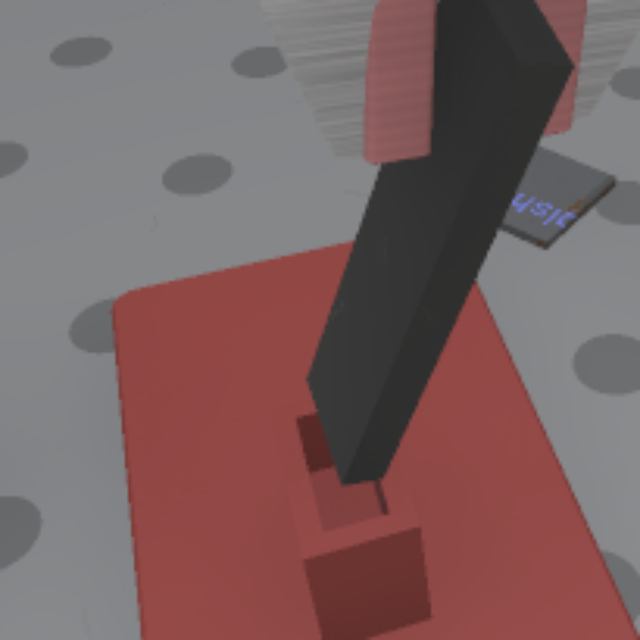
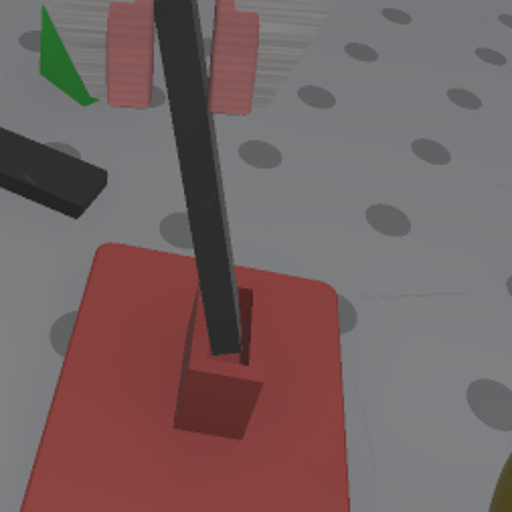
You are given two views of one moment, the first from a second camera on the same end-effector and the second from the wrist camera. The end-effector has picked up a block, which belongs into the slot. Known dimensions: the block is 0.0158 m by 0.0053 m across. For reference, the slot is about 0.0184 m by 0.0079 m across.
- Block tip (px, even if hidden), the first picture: (342, 431)
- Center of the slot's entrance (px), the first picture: (340, 463)
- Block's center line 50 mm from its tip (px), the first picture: (464, 127)
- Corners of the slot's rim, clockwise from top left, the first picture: (295, 418), (356, 402), (389, 513), (323, 532)
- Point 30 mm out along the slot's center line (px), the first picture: (306, 281)
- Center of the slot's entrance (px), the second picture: (231, 322)
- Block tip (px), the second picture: (226, 327)
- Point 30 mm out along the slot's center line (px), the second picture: (266, 207)
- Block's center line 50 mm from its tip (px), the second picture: (187, 75)
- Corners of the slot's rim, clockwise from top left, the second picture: (214, 282), (253, 289), (249, 366), (206, 358)
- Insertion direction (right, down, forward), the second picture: [-0.20, 0.75, 0.63]
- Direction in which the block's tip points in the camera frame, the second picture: [0.11, 0.87, 0.48]
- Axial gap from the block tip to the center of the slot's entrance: 2.1 mm
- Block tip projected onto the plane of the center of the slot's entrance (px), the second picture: (224, 334)
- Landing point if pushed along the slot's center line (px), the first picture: (344, 442)

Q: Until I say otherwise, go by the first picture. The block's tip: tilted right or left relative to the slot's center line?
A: Left

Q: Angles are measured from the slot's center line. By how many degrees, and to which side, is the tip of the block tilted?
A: 19° to the left

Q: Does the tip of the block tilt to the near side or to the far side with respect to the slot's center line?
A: Far side

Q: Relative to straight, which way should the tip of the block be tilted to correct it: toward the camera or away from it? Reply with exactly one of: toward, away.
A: toward

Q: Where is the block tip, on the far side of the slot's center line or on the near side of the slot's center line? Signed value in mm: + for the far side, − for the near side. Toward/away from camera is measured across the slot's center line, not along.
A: 3.2

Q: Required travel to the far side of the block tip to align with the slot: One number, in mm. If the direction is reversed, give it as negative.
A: -3.2

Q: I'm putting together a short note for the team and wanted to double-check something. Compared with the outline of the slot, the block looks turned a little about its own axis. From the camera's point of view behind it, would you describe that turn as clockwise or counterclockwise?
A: Counterclockwise

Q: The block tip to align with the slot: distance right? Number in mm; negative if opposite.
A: -0.9

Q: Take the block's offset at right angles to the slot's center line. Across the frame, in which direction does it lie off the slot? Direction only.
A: right

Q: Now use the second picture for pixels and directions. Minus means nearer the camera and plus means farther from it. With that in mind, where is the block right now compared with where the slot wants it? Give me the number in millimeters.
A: -3.3 mm

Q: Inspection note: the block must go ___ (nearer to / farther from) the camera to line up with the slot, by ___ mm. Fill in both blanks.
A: Farther from, 3.3 mm

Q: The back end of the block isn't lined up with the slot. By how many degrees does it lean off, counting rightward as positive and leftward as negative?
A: -20°

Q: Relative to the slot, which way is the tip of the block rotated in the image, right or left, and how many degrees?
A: Right, 20 degrees
